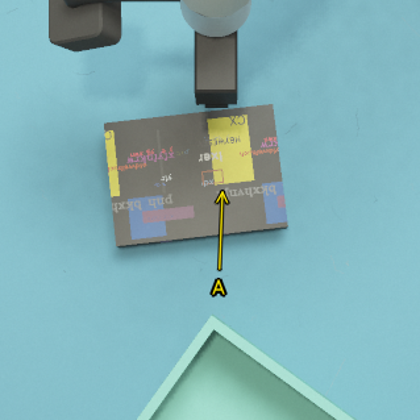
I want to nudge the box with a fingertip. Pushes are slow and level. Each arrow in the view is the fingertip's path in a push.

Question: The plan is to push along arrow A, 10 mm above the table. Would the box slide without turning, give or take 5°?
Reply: No.
